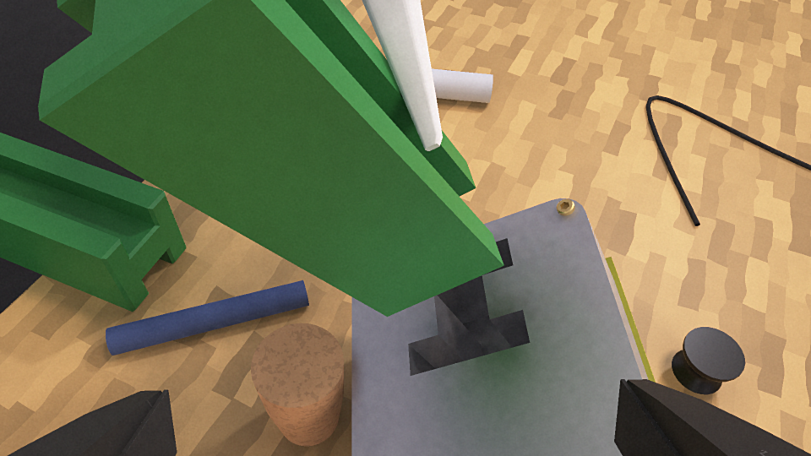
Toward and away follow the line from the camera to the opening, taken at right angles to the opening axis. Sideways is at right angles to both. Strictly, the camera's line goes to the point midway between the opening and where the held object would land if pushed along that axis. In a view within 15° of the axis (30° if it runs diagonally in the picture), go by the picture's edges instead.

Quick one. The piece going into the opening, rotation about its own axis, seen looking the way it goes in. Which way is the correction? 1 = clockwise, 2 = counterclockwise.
1
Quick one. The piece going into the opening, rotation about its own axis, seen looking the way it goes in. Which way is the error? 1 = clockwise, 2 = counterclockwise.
2
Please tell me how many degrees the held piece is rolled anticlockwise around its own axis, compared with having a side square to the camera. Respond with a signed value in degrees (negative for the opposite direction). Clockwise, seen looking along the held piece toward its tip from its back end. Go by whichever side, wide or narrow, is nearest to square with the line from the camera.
-27
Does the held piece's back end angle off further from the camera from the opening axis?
No
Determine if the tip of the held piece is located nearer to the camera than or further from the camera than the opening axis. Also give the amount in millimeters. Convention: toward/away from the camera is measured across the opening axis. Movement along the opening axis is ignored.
Further, 11 mm
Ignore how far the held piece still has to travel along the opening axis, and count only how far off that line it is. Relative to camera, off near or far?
Far
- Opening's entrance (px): [460, 304]
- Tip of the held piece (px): [429, 238]
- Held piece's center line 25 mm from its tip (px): [390, 204]
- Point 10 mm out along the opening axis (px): [448, 290]
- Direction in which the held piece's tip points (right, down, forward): [0.46, 0.40, 0.79]
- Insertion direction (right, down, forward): [0.45, 0.55, 0.71]
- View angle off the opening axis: 36°
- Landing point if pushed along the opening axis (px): [457, 273]
